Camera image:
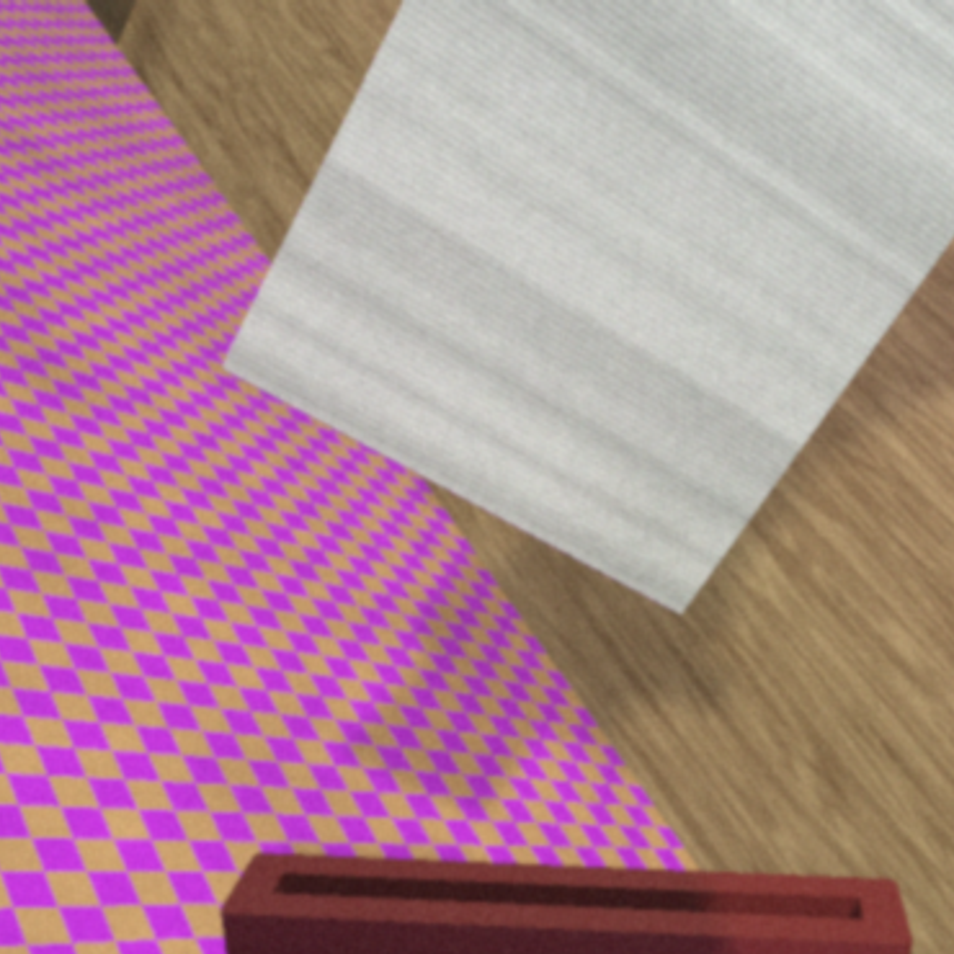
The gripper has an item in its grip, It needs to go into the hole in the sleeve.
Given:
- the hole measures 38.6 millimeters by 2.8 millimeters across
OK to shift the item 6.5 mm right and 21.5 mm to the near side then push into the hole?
No. Swing the item's back end 32° left and 7° to the far side, pivoting on its tip. Roll it 13° clockwise, as seen from its back end. Then make that move, and slide it straight in.
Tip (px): [465, 494]
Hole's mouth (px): [564, 895]
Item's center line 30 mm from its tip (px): [696, 116]
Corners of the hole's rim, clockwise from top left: [283, 872], [859, 897], [864, 919], [271, 893]
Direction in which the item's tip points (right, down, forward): [-0.53, 0.74, 0.42]
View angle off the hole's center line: 60°
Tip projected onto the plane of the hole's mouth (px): [472, 762]
